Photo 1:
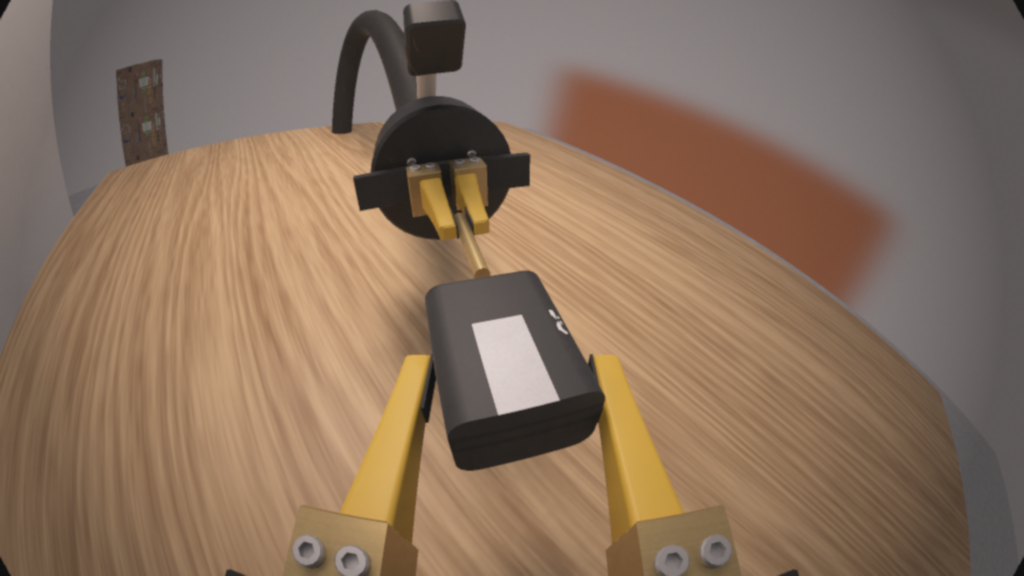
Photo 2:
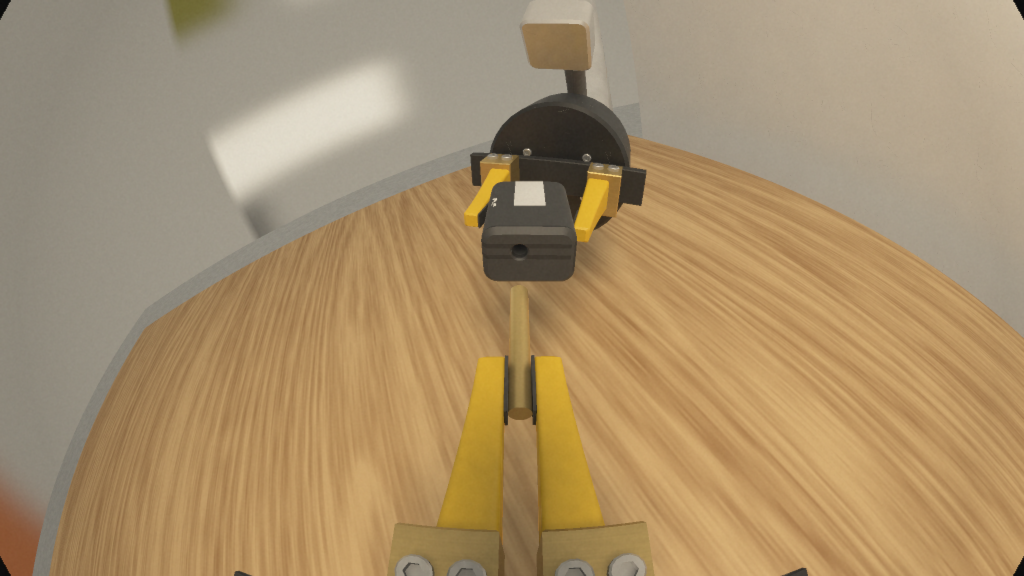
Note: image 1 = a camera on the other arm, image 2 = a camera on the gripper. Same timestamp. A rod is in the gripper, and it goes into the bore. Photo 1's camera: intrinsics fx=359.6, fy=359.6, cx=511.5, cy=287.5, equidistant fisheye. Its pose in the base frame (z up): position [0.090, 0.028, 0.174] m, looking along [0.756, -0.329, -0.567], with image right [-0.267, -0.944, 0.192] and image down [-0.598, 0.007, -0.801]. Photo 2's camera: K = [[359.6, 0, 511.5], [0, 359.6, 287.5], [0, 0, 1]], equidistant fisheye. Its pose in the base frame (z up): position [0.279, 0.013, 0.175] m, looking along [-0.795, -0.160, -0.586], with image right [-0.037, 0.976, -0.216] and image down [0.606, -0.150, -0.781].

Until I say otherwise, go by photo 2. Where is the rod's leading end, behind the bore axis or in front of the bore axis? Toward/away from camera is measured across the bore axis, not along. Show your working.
Photo 2: tip at (519, 292), bore at (519, 252)
Photo 1: tip at (482, 275), bore at (494, 296)
Let g be the gap along the axis, d the offset away from photo 2's camera, and s the offset to the right in photo 2
s ≈ 0.3 mm
In photo 2 it looks 12.7 mm out along the axis: 0.53 g + 0.85 d = 12.7
In photo 1 it looks 8.1 mm out along the axis: 0.65 g - 0.74 d + 0.16 s = 8.1
Solving: g = 17.2 mm, d = 4.2 mm
=> behind
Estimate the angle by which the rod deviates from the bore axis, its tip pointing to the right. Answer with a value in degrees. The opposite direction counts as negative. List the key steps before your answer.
Tip at (519, 292)
30 mm back along its center line: (519, 364)
If it were straight, that would be at (516, 364)
The difference has a component of 3.0 px to the right
At about 3.87 px/mm, that's 3.0 / 3.87 = 0.8 mm
Its tail end leans asin(0.8 / 30) = 2° that way, so its tip points to the left
=> -2
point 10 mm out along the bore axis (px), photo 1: (486, 277)
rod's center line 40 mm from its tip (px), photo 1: (461, 223)
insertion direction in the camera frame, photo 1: [0.27, 0.59, -0.76]
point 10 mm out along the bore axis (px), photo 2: (519, 268)
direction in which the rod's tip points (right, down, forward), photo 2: [0.01, -0.61, 0.79]
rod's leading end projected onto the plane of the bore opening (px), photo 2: (519, 262)
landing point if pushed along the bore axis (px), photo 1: (494, 306)
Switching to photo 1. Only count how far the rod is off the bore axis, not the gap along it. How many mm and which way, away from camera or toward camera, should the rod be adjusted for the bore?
4.1 mm toward the camera.
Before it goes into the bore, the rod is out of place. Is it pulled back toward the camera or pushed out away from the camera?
Pushed out
